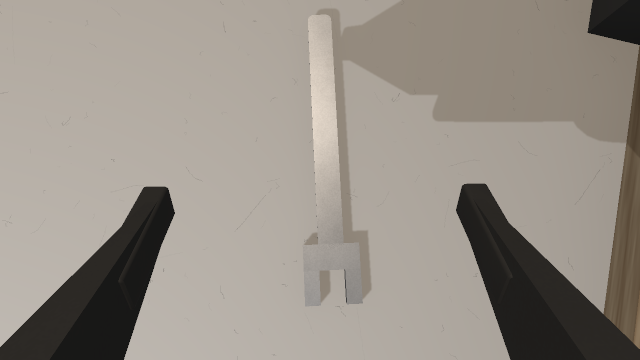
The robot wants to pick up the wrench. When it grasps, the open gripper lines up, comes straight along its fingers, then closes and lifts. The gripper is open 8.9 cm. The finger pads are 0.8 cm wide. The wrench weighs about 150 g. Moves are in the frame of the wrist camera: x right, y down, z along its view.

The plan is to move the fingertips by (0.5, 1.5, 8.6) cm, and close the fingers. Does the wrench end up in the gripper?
Yes
